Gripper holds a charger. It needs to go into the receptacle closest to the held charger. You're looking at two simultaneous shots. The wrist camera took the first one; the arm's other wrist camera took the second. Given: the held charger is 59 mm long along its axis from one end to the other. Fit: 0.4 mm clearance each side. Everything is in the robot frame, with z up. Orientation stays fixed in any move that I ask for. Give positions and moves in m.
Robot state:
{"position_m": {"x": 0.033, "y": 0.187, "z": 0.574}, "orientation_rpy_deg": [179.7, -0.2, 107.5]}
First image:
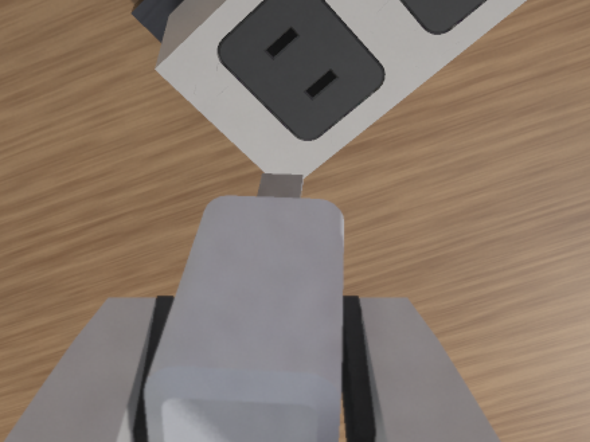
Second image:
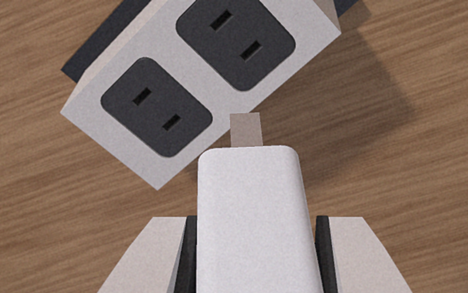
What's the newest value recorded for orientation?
[179.7, -0.2, 107.5]

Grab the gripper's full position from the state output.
{"x": 0.033, "y": 0.187, "z": 0.574}

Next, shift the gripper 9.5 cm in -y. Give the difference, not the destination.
{"x": 0.000, "y": -0.095, "z": 0.000}
